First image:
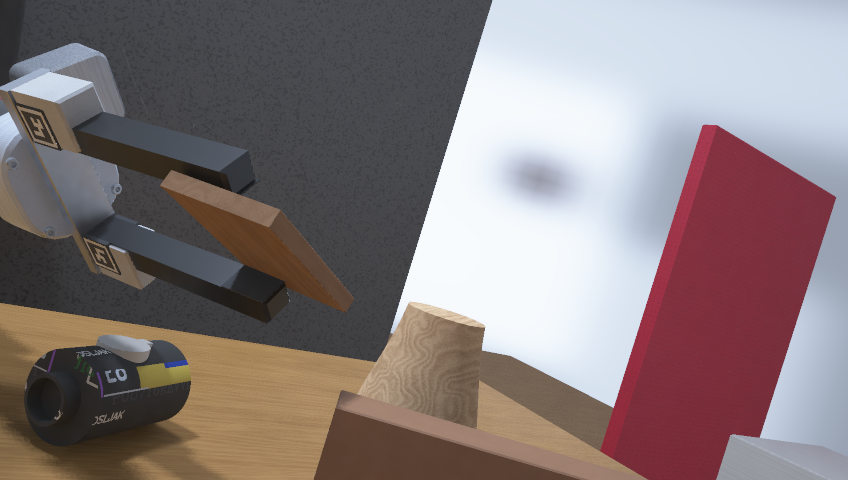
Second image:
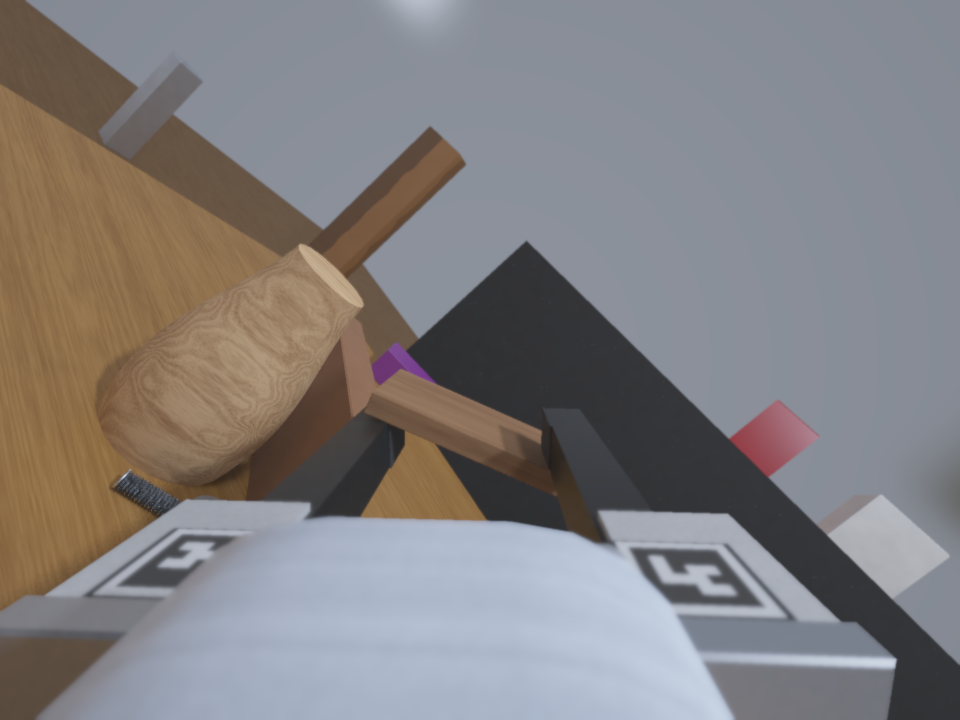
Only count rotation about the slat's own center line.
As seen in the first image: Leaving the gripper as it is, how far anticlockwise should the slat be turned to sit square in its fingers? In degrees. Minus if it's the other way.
-23
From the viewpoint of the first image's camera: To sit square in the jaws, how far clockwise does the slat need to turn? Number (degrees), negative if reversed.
+23
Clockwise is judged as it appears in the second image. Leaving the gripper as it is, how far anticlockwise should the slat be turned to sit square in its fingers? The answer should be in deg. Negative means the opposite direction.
+23
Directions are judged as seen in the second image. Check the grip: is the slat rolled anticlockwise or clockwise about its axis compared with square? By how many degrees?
Clockwise, 23°
